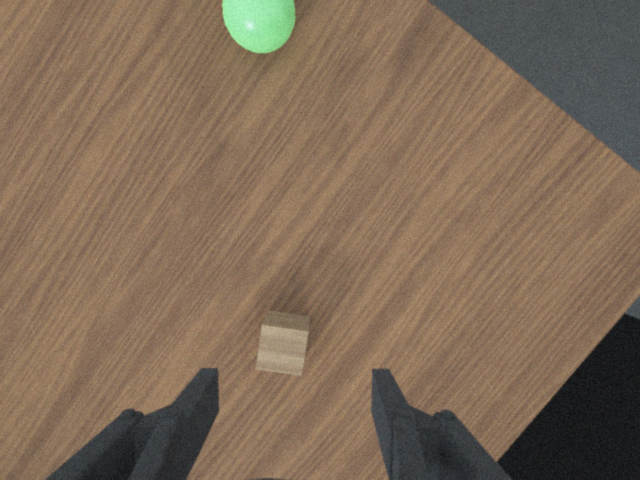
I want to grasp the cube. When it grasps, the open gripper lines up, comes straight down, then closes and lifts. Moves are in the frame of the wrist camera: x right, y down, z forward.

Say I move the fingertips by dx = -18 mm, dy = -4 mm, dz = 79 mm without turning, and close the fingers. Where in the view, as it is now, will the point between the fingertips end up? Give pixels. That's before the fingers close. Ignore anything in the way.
(277, 335)

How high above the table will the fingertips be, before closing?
17 mm

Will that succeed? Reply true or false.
true
